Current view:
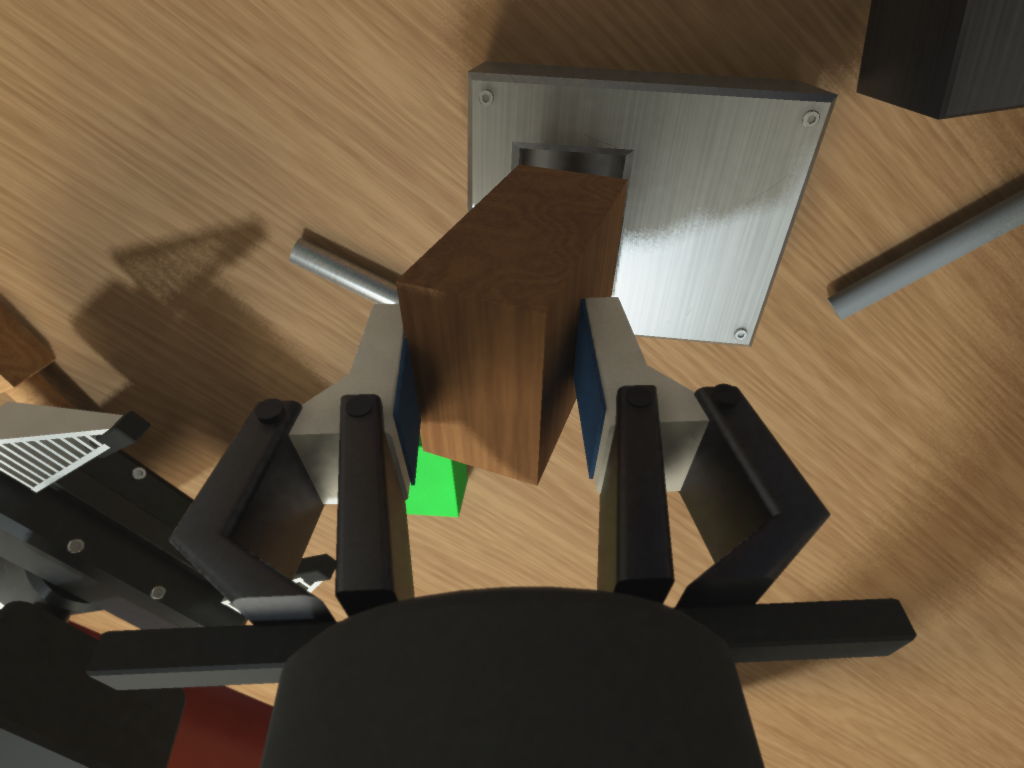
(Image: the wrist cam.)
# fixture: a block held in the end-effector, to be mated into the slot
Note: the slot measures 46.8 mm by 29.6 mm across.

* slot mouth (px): (564, 236)
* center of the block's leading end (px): (566, 254)
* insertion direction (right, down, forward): [0.11, -0.58, 0.81]
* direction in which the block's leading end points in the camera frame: [0.36, -0.62, 0.69]
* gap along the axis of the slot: 12.4 mm
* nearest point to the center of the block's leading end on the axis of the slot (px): (562, 251)
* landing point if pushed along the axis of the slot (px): (567, 238)
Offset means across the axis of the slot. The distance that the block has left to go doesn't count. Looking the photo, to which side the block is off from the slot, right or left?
Right
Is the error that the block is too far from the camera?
Yes
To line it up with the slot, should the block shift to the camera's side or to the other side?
the camera's side
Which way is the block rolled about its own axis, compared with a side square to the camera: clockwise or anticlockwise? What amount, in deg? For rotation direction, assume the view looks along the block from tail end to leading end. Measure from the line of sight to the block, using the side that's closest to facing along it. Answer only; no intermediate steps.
anticlockwise, 26.5°
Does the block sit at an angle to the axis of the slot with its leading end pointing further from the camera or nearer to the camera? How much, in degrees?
nearer, 6.8°
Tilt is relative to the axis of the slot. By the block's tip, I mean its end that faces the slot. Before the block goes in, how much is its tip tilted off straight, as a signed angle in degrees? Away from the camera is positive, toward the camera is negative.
-6.8°
